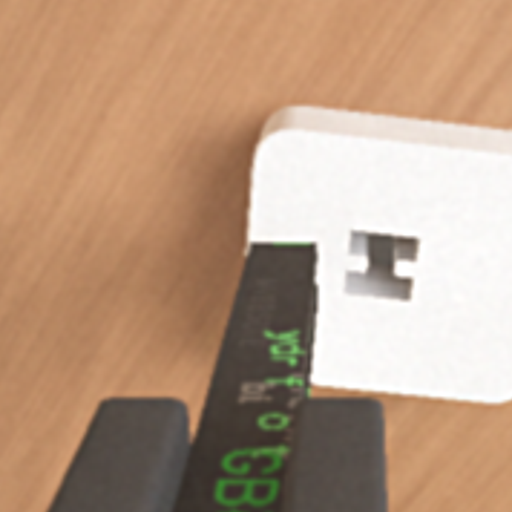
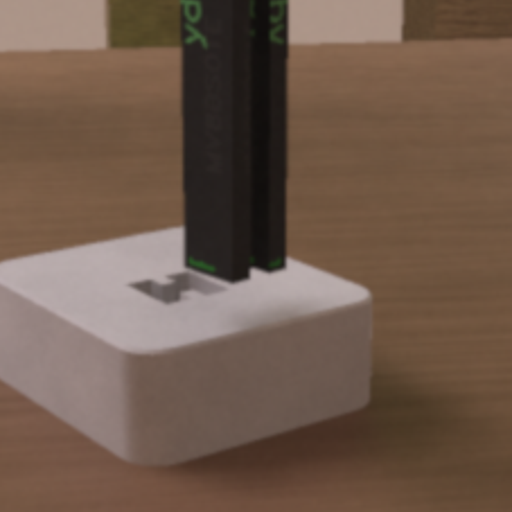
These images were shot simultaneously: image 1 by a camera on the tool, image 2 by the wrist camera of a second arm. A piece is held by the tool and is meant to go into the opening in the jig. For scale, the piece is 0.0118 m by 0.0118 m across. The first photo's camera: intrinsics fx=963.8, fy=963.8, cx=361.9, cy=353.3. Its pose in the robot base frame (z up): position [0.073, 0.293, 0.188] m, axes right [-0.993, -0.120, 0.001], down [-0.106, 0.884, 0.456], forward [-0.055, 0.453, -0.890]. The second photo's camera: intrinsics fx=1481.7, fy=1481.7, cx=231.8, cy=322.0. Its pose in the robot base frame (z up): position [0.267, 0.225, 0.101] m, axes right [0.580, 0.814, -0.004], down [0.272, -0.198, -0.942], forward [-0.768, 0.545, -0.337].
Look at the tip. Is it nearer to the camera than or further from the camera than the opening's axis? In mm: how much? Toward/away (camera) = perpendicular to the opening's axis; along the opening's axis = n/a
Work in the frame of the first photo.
Nearer, 0.8 mm

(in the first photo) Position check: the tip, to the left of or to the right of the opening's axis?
Left

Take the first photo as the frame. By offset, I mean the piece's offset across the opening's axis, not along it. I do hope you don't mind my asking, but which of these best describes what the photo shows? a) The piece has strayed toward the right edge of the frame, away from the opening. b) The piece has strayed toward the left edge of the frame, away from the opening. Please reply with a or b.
b

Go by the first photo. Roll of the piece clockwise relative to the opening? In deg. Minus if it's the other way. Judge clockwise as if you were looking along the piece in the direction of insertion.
-7
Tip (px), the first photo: [285, 272]
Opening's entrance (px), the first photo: [381, 266]
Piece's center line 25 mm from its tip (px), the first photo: [274, 333]
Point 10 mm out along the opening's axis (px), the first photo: [382, 287]
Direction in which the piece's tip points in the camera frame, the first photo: [0.00, -0.46, 0.89]
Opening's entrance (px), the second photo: [177, 287]
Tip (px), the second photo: [235, 268]
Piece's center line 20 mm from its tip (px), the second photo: [234, 148]
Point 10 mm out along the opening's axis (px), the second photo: [176, 232]
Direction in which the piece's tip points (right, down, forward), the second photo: [0.00, 0.94, 0.34]
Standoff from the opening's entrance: 7.9 mm
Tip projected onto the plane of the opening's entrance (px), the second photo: [235, 313]
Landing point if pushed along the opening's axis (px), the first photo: [288, 256]
